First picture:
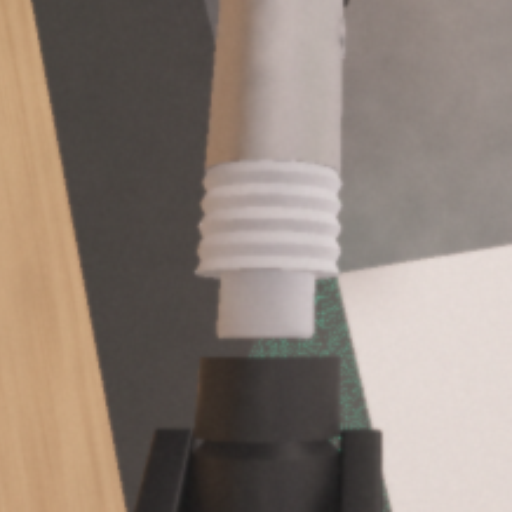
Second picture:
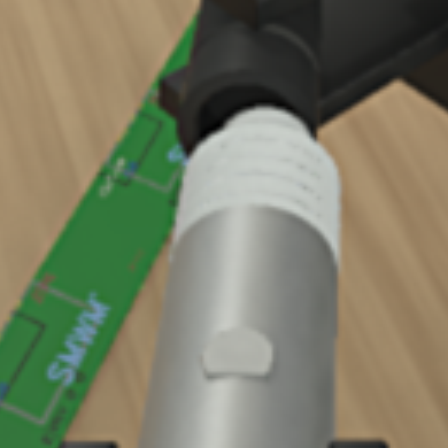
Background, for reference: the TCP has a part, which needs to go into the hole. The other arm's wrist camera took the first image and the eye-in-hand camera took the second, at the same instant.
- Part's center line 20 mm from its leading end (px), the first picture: (274, 147)
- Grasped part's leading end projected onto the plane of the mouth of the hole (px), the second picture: (266, 135)
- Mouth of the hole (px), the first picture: (271, 357)
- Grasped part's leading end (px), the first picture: (264, 338)
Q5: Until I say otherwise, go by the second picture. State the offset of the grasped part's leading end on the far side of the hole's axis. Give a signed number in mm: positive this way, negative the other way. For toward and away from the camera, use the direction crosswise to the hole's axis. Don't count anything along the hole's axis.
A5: 0.5
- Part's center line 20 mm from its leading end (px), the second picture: (251, 297)
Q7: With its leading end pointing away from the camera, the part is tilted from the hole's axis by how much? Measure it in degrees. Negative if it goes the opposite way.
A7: 0
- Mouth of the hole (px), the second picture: (246, 129)
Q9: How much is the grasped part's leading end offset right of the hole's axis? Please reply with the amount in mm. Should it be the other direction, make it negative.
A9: 2.2
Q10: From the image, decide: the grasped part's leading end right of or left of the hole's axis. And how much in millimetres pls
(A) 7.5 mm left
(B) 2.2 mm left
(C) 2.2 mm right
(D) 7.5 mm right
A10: C
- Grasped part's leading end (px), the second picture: (265, 146)
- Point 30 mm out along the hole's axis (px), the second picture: (218, 366)
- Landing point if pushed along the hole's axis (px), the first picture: (263, 357)
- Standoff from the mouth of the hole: 1.8 mm
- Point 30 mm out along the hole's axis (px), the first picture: (284, 83)
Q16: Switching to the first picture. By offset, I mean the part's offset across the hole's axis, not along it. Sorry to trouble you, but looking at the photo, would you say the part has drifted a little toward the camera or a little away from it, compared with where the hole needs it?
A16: toward
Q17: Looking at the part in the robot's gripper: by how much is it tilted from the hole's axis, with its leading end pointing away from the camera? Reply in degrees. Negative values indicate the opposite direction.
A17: 0
